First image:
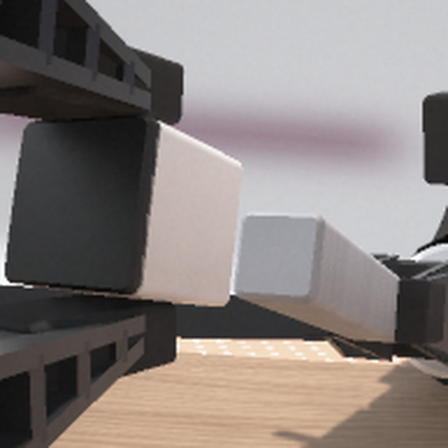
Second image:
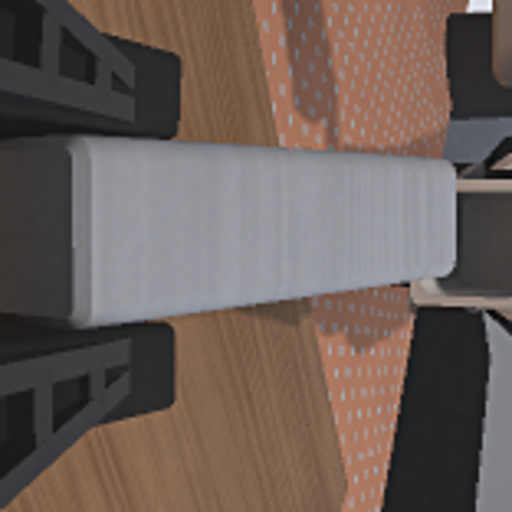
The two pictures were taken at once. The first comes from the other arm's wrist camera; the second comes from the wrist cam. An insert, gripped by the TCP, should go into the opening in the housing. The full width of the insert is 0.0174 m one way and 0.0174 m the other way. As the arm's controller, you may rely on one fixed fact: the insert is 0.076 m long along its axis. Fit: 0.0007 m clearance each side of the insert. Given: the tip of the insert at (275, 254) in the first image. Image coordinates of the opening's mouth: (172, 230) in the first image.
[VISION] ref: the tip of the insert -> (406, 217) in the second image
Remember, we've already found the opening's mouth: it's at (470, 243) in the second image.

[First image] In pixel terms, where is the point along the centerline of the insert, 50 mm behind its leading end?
(351, 296)
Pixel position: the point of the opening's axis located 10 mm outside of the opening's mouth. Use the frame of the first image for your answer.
(204, 239)
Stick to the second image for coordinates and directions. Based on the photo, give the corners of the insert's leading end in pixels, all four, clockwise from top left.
(362, 167), (452, 166), (451, 268), (362, 265)
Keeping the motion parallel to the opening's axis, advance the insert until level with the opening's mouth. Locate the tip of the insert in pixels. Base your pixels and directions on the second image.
(471, 219)
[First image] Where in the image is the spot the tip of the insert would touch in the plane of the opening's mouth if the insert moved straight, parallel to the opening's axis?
(196, 231)
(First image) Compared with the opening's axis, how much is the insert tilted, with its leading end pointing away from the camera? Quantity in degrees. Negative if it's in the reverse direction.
-0.5
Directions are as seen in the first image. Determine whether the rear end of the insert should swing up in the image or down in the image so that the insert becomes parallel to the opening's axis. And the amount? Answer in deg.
up, 5.5°
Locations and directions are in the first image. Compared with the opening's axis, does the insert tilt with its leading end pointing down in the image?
no
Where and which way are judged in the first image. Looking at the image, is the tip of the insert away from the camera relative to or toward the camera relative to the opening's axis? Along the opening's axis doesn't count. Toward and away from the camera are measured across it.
toward
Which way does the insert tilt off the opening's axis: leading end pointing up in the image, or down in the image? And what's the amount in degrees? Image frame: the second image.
up, 1.5°
